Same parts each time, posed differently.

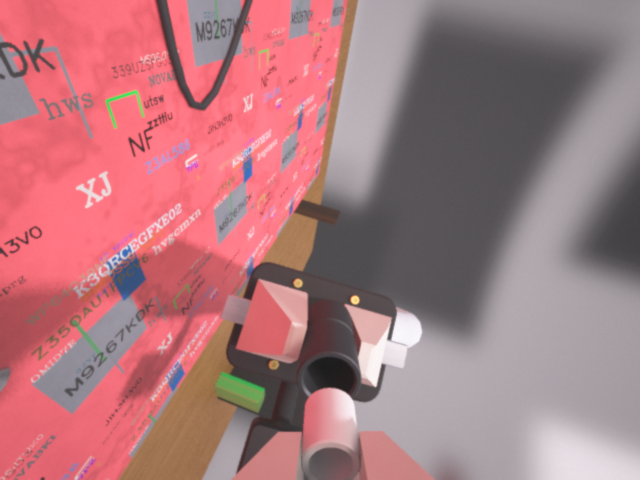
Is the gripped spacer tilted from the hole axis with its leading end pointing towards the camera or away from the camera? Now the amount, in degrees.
0.0°
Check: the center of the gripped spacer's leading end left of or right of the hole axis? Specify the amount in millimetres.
0 mm
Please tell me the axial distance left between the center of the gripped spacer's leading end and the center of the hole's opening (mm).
11

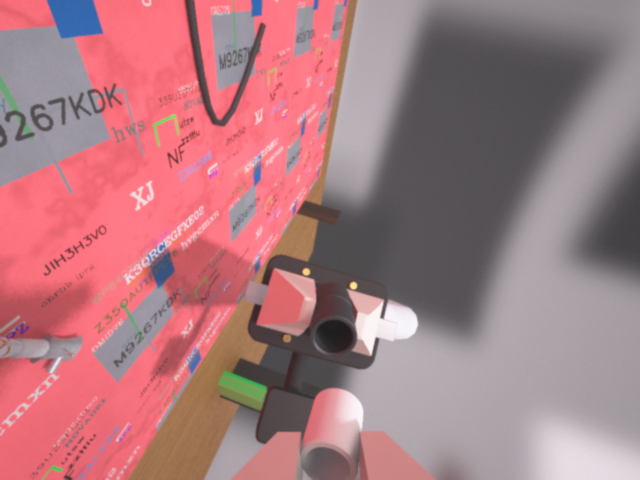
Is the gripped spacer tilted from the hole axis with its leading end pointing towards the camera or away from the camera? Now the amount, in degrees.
0.3° towards
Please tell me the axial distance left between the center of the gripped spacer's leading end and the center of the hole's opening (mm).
45

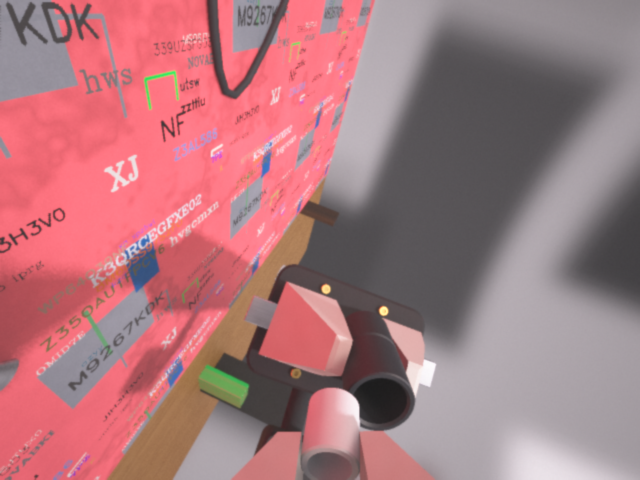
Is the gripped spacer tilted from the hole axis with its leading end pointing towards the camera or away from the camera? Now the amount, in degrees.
4.7° towards
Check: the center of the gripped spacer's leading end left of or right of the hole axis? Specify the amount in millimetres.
14 mm left
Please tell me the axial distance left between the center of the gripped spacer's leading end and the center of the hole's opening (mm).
4

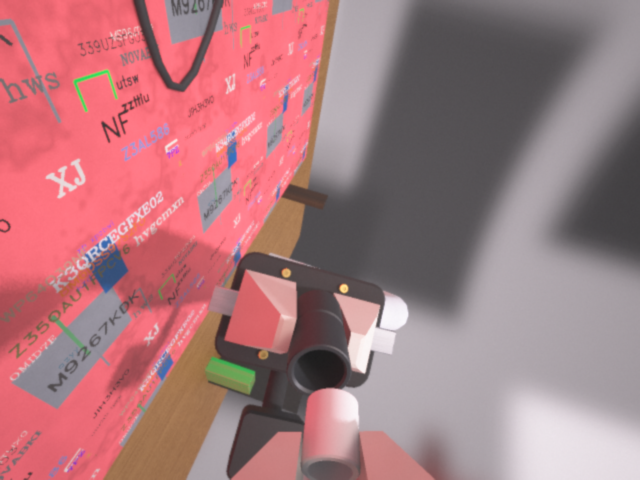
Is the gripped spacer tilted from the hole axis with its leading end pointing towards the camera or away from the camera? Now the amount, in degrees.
11.4° towards
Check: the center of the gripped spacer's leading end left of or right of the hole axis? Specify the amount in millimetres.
3 mm right
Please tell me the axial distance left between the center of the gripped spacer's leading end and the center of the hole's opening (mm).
13

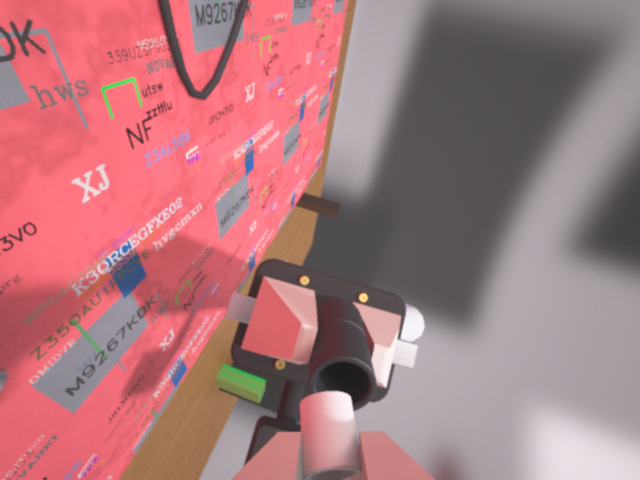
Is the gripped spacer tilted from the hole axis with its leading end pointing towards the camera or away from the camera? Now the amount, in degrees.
24.7° towards
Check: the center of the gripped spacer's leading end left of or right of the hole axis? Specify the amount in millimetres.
5 mm left
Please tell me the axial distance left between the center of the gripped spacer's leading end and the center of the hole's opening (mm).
9

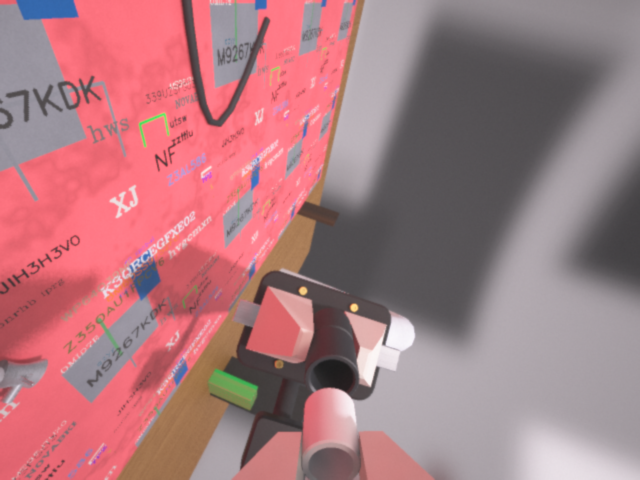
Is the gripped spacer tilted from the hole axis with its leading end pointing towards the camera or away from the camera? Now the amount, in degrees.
0.0°
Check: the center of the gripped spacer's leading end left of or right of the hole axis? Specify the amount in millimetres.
1 mm left
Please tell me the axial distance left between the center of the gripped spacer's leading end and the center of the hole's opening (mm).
26

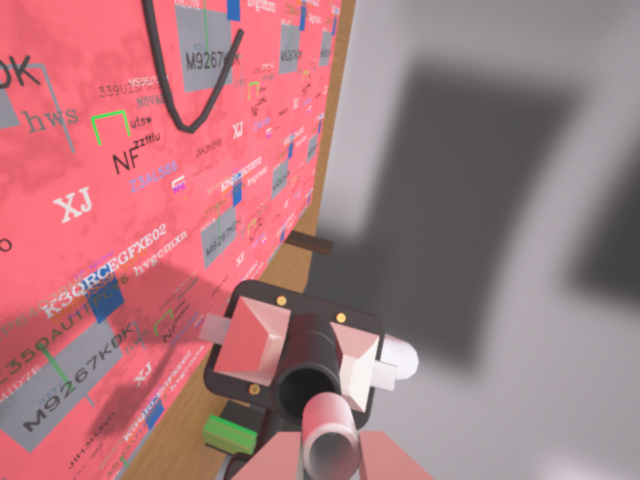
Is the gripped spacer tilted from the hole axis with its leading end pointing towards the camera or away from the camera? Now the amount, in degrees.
11.6° away
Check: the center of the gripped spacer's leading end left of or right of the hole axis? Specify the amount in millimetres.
6 mm right
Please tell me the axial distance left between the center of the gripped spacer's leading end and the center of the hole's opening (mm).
3

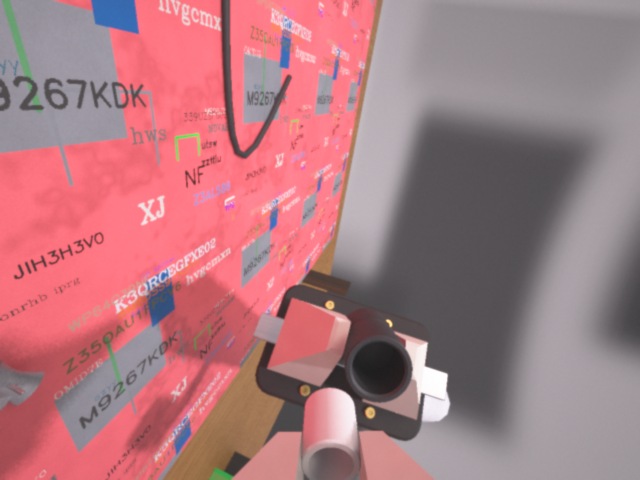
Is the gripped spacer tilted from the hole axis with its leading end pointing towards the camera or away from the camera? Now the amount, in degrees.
14.8° towards
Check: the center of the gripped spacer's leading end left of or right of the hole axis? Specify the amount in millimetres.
17 mm left
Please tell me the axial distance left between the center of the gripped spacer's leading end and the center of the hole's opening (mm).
8
